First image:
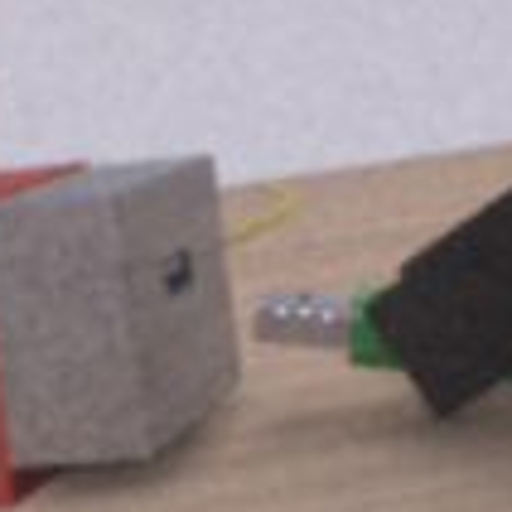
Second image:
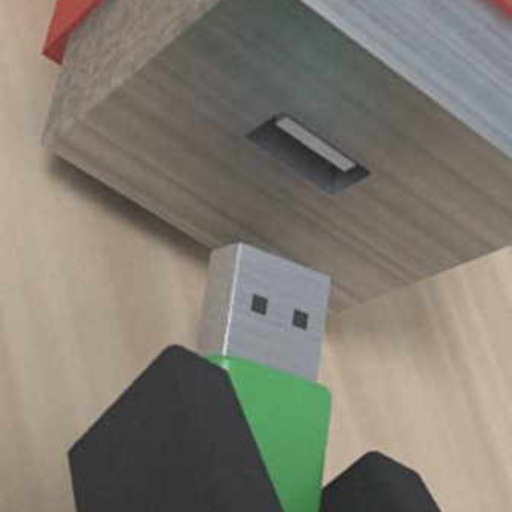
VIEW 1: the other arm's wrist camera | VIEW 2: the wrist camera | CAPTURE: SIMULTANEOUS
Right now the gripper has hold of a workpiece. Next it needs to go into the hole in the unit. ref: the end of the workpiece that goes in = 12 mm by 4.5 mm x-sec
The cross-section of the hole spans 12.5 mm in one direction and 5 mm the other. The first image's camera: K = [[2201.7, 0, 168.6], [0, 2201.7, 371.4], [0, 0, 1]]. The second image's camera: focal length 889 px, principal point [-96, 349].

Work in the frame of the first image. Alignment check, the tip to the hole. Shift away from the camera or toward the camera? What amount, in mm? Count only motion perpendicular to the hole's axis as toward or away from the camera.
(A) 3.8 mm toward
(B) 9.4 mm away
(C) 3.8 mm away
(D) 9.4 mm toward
A
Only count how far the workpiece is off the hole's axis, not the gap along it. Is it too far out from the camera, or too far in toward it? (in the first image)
Too far out from the camera, 3.8 mm.
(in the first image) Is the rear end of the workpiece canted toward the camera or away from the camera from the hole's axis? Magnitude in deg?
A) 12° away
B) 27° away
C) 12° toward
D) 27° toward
A
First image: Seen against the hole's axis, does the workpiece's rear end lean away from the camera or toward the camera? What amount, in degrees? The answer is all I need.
12° away
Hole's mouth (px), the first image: [178, 273]
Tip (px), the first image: [256, 314]
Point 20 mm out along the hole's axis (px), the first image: [334, 258]
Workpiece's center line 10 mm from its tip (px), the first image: [336, 322]
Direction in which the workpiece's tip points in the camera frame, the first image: [-0.99, -0.10, 0.08]
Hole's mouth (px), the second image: [308, 155]
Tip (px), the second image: [271, 262]
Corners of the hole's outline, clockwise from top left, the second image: [242, 136], [282, 110], [373, 173], [331, 195]
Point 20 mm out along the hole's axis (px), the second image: [292, 323]
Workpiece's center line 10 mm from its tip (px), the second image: [257, 355]
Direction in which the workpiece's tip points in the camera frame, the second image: [0.21, -0.96, 0.19]
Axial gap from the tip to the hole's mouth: 8.6 mm
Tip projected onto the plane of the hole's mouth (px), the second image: [278, 197]
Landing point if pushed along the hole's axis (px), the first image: [191, 320]
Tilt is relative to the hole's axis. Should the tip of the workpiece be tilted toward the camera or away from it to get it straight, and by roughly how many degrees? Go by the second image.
Away from the camera, 16°
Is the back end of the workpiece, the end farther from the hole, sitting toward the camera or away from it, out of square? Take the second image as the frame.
Away from it
